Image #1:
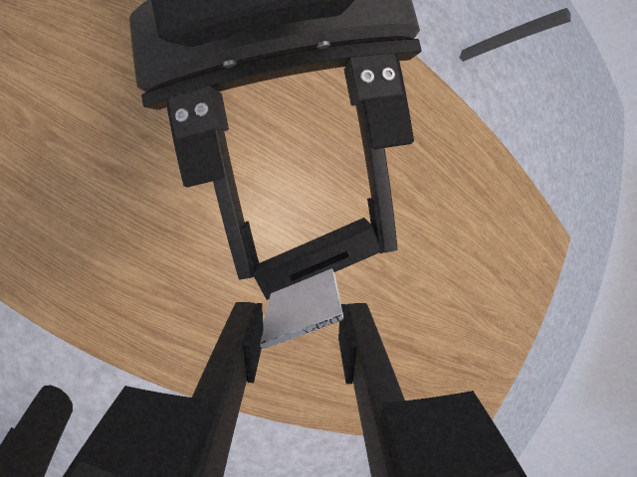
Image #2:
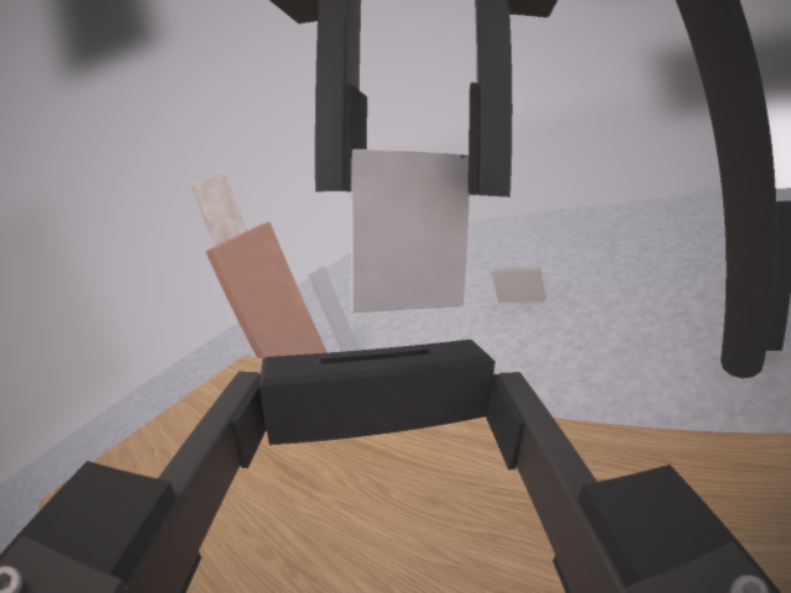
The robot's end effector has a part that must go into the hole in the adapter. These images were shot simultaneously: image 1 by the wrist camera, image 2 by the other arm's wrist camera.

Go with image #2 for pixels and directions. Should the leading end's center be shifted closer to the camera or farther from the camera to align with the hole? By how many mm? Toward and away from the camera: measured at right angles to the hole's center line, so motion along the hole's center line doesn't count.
1.6 mm closer
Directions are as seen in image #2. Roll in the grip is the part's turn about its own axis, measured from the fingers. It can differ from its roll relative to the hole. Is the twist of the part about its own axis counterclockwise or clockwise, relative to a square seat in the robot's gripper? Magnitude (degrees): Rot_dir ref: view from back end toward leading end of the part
25 degrees counterclockwise
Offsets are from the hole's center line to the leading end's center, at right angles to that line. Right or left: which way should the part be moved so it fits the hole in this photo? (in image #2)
left
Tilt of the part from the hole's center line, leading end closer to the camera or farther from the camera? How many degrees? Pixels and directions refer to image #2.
1 degree closer
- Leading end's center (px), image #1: (302, 283)
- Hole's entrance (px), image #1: (318, 266)
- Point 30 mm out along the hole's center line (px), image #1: (322, 300)
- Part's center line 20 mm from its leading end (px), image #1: (301, 310)
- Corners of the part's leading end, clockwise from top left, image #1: (270, 293), (332, 268), (334, 273), (273, 298)
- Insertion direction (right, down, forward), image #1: [0.00, -0.23, 0.97]
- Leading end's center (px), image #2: (409, 308)
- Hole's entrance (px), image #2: (377, 356)
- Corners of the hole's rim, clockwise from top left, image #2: (319, 358), (428, 349), (432, 353), (320, 364)
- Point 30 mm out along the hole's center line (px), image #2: (378, 215)
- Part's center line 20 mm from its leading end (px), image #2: (411, 211)
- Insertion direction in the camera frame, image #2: [-0.01, 0.96, 0.27]
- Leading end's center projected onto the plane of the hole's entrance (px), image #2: (407, 354)
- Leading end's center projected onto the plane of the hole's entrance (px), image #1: (302, 272)
